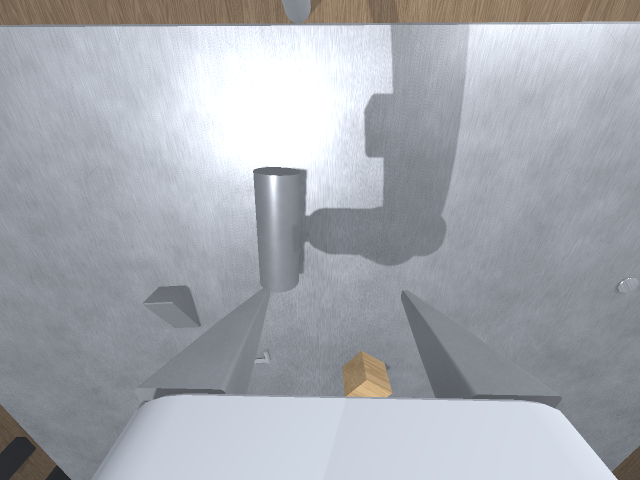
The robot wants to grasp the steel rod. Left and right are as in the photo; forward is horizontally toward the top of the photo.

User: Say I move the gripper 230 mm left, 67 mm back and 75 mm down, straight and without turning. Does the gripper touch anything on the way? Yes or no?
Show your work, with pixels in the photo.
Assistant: Path of the gripper's tip: [335, 292] to [94, 299]
Height above the table: 131 mm to 56 mm
Nothing is in the way.
Answer: No
